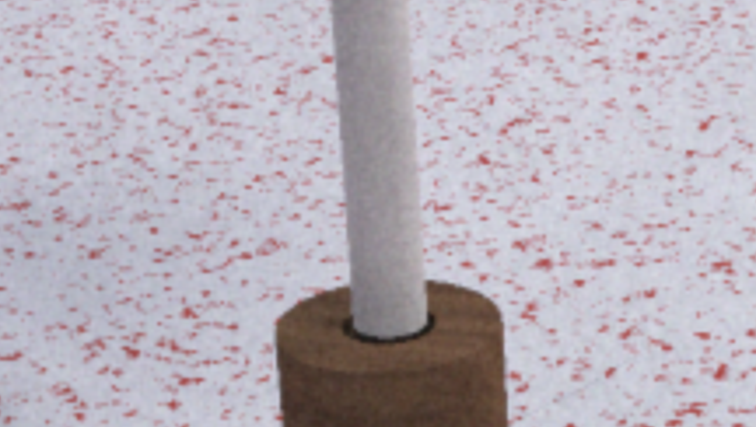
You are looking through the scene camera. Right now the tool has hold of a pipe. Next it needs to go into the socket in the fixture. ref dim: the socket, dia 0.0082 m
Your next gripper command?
It's lined up and straight, so push it straight in.
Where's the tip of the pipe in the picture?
(390, 321)
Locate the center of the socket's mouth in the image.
(388, 324)
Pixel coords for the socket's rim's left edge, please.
(341, 327)
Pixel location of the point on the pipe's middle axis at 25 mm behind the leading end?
(372, 48)
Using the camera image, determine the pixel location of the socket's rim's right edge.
(436, 321)
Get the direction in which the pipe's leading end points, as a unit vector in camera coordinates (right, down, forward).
[0.03, 0.92, 0.38]
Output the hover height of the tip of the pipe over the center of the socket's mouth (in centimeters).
0.02 cm
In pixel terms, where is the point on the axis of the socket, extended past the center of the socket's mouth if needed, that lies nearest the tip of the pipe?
(388, 322)
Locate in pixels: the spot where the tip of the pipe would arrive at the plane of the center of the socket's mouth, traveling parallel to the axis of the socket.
(390, 323)
